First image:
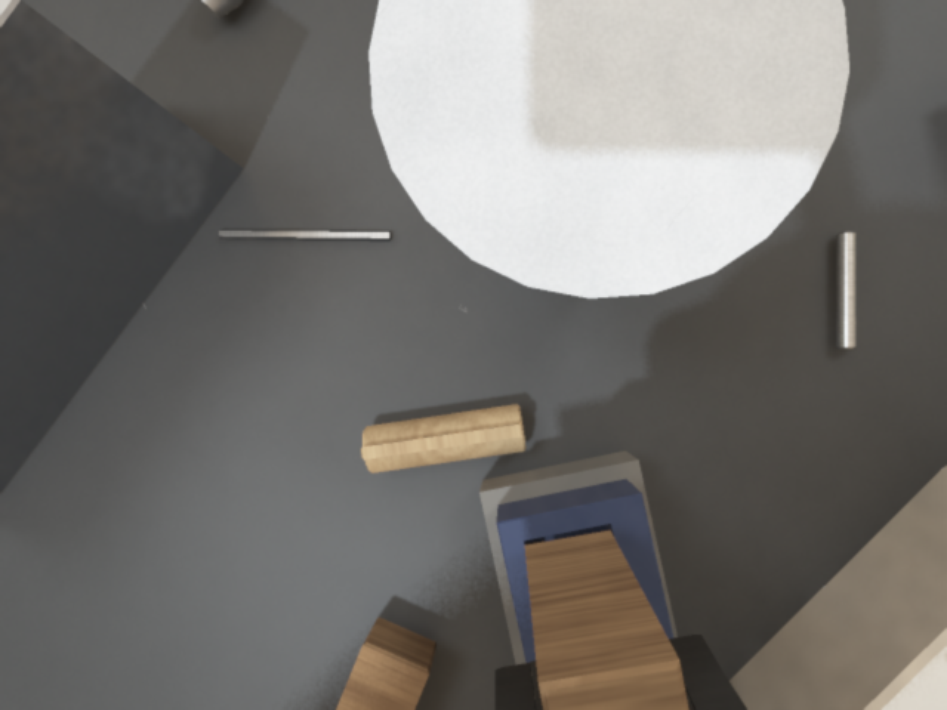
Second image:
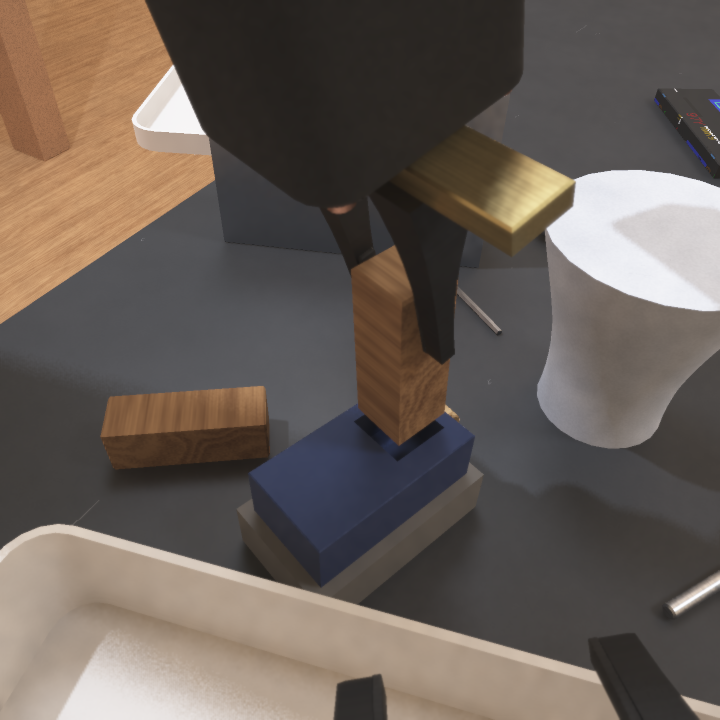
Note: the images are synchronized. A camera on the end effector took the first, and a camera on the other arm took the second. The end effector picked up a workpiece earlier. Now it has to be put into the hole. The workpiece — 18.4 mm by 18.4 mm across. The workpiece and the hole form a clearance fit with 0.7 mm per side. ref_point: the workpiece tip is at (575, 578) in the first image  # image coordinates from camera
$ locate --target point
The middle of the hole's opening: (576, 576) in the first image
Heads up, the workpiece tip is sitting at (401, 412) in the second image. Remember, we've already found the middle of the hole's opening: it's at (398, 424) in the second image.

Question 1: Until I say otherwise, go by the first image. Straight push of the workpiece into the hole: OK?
No. Swing the workpiece's rear end 4 degrees toward the viewer, pivoting on its leading end. Shift the workpiece 1.1 mm away from the viewer. Then guide it straight in.
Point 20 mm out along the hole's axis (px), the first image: (587, 609)
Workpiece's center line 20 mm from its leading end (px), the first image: (586, 620)
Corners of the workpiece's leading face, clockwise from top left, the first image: (528, 547), (607, 533), (621, 610), (543, 623)
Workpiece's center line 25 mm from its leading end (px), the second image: (402, 355)
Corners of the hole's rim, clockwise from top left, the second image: (353, 421), (400, 391), (444, 427), (397, 461)
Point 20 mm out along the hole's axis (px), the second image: (403, 379)
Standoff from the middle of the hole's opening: 4.6 mm
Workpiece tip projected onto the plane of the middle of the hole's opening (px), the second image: (400, 421)
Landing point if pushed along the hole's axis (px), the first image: (572, 572)
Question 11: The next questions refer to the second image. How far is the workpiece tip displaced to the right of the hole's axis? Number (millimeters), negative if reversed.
0.3
